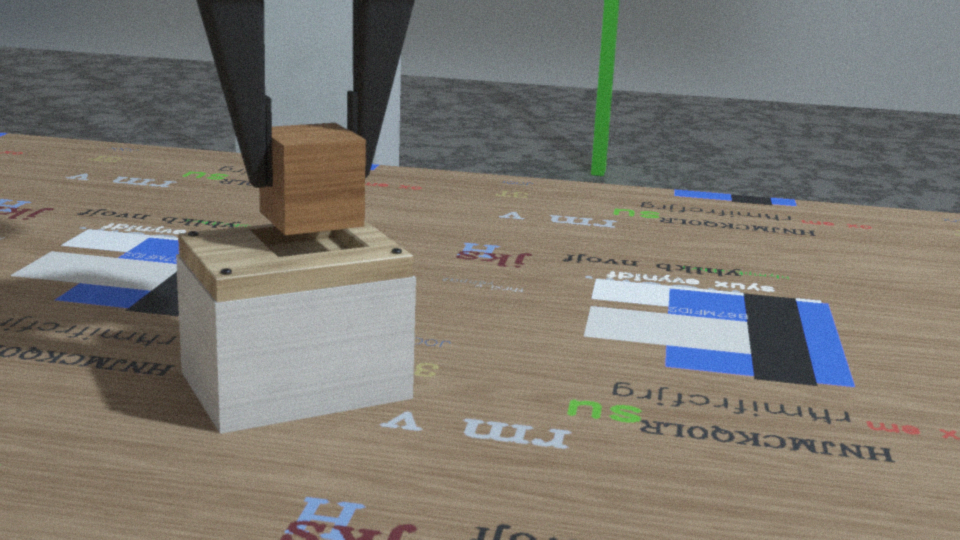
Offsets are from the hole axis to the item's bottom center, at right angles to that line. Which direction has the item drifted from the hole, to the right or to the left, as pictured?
It has drifted to the right.
